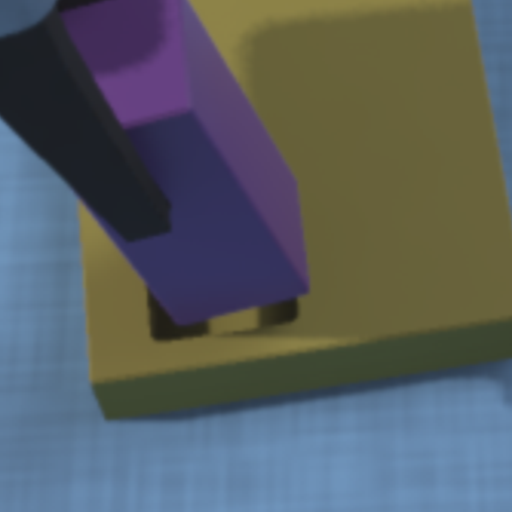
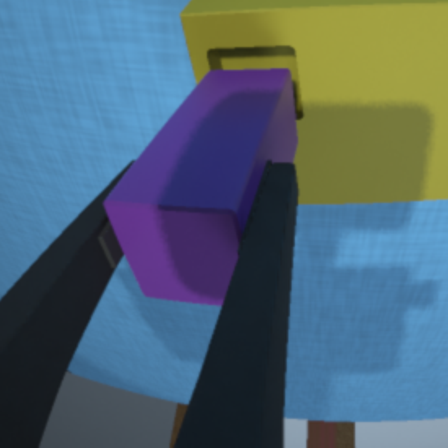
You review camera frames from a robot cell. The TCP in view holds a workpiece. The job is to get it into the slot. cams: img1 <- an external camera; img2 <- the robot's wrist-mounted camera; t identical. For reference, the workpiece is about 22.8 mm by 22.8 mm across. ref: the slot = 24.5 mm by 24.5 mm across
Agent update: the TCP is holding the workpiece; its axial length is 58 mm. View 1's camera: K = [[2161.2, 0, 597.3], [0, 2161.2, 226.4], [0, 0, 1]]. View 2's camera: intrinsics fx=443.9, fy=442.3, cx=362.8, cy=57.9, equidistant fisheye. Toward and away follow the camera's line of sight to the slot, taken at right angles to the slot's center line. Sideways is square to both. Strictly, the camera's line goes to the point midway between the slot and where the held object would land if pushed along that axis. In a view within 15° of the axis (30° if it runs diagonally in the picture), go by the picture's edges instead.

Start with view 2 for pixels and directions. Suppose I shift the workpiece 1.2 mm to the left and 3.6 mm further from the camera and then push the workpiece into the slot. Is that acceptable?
No. That move goes the wrong way. Tilt the workpiece's back end 5° to the right and 10° further from the camera, pivoting on its leading end. Shift the workpiece 1.2 mm to the left and 3.6 mm nearer to the camera. Then push it straight in.
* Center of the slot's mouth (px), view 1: (219, 268)
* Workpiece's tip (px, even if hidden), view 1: (238, 252)
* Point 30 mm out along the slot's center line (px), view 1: (192, 173)
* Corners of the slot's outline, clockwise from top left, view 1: (140, 217), (285, 196), (300, 321), (150, 344)
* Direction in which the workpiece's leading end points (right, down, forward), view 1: [0.17, 0.47, 0.86]
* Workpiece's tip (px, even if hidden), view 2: (253, 107)
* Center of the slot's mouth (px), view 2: (255, 85)
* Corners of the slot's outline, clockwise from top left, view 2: (205, 48), (294, 45), (304, 120), (222, 121)
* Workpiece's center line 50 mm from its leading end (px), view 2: (195, 230)
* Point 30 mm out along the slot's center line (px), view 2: (232, 160)
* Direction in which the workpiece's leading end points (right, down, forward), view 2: [-0.01, -0.33, 0.94]
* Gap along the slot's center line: 5.1 mm
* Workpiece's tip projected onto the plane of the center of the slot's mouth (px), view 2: (256, 97)
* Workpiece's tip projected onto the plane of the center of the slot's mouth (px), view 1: (242, 267)
